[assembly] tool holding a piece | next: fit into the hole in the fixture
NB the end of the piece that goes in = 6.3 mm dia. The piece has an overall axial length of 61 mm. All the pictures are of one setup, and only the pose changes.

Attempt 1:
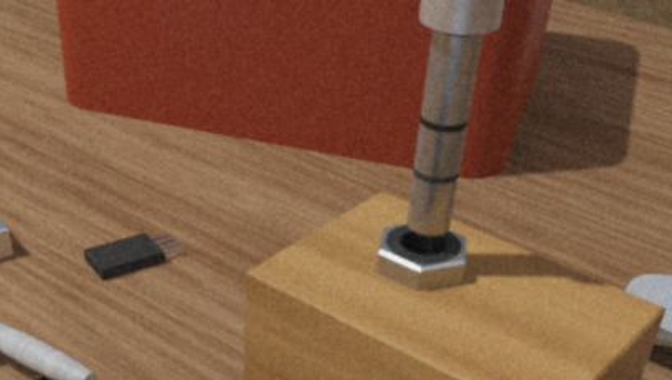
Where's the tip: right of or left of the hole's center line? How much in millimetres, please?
right, 0.3 mm
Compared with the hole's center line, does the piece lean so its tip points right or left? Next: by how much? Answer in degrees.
0°
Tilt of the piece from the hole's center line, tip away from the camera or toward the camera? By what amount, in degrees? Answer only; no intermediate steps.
0°
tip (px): (427, 229)
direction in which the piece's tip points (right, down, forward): [-0.03, 0.76, 0.64]

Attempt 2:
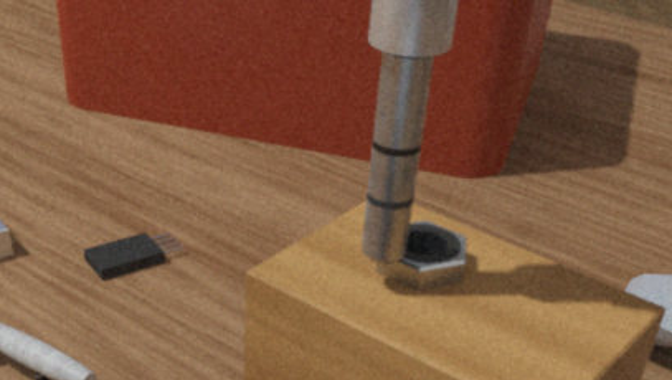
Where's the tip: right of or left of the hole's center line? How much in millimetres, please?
left, 5.5 mm
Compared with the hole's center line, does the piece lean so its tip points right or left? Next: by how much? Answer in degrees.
0°
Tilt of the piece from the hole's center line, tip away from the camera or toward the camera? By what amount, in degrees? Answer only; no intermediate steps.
toward, 2°
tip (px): (382, 256)
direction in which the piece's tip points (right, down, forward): [-0.04, 0.78, 0.62]

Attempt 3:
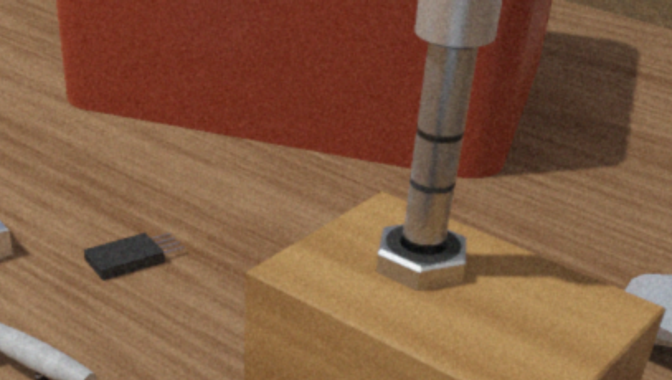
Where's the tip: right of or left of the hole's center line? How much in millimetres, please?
0.0 mm
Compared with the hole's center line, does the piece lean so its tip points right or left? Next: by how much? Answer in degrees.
0°
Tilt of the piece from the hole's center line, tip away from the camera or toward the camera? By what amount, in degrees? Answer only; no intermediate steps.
0°
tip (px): (424, 239)
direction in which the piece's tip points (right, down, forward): [-0.03, 0.76, 0.64]

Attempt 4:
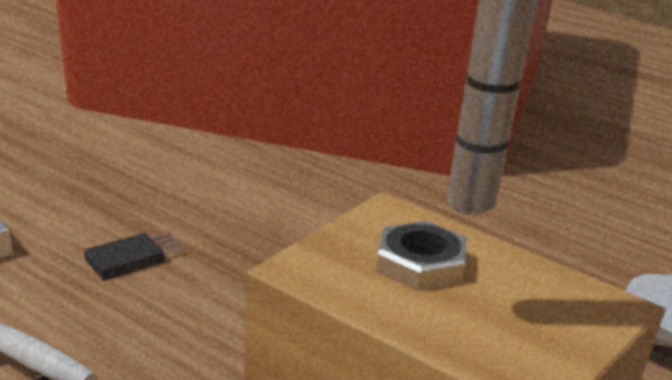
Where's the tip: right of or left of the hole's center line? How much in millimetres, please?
right, 5.5 mm
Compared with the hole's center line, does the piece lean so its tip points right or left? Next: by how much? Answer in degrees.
0°
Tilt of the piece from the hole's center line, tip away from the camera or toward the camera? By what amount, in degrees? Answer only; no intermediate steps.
0°
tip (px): (470, 207)
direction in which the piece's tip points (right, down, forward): [-0.03, 0.76, 0.64]

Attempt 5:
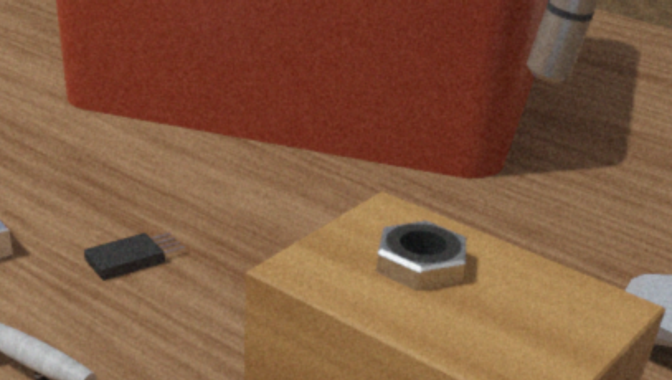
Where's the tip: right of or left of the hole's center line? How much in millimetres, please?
right, 12.9 mm
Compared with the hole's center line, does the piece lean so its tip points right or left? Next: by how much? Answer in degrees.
left, 7°
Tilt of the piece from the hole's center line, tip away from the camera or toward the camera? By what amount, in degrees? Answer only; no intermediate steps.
away, 1°
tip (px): (546, 75)
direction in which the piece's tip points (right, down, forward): [-0.15, 0.72, 0.67]

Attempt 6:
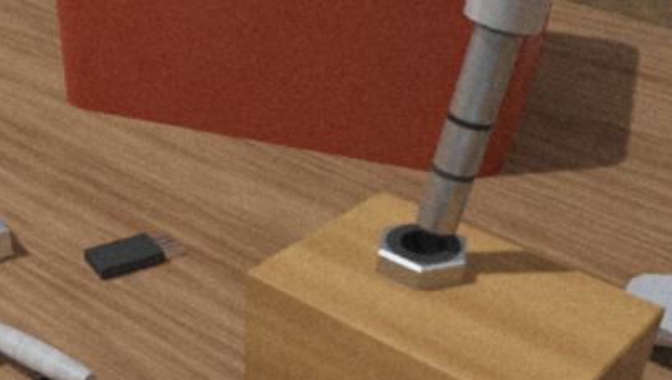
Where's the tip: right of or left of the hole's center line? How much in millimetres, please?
right, 1.3 mm
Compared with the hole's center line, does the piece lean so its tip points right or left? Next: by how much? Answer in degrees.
left, 8°
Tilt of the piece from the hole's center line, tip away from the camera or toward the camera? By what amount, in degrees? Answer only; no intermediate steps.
toward, 5°
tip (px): (434, 229)
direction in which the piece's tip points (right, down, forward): [-0.19, 0.79, 0.58]

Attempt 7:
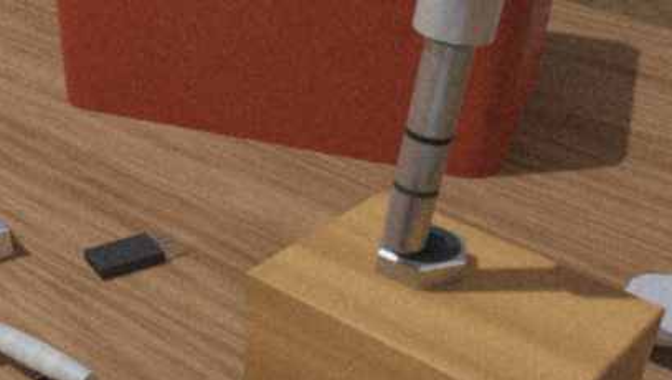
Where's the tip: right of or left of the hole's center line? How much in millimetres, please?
left, 2.9 mm
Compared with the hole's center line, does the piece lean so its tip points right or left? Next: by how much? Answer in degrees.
left, 5°
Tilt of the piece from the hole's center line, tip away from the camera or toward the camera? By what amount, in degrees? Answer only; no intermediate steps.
toward, 3°
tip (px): (402, 245)
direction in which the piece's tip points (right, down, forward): [-0.13, 0.78, 0.61]

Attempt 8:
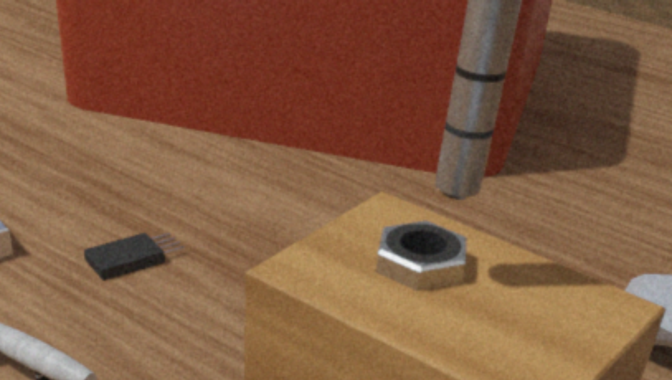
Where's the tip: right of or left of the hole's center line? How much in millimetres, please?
right, 3.5 mm
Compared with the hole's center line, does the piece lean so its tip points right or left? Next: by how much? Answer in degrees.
left, 2°
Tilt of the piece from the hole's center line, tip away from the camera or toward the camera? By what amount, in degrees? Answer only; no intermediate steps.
toward, 3°
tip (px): (456, 192)
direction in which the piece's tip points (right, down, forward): [-0.07, 0.79, 0.61]
